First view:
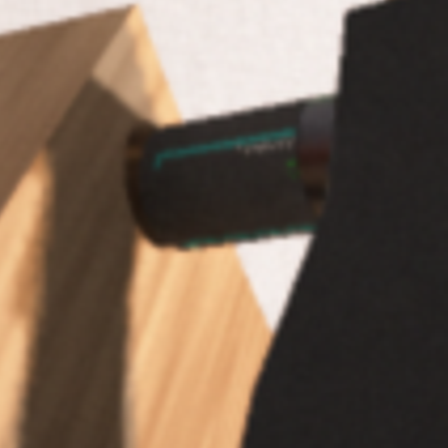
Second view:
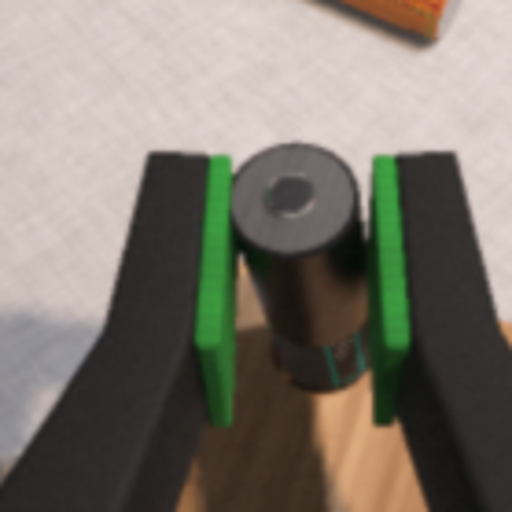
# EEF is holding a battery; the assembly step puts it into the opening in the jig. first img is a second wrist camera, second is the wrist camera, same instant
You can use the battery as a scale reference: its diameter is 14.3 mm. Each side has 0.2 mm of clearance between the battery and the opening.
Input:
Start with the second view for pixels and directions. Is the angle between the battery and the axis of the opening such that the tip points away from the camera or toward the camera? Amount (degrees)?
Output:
Away, 8.7°
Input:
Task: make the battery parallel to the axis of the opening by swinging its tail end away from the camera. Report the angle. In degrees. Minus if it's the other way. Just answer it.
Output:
8.7
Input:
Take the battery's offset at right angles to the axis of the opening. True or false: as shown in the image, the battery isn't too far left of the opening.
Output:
True
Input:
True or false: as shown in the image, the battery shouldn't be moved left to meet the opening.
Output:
False
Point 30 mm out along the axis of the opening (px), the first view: (407, 143)
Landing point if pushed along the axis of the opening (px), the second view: (327, 352)
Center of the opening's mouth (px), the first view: (154, 184)
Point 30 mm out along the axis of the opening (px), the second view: (338, 249)
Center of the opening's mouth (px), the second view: (321, 350)
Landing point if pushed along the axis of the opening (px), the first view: (157, 191)
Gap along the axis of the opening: 2.3 mm
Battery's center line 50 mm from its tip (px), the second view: (291, 197)
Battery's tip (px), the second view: (328, 346)
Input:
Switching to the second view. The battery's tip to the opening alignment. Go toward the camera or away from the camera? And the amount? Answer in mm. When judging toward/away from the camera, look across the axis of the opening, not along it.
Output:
Away, 0.2 mm
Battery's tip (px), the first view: (175, 188)
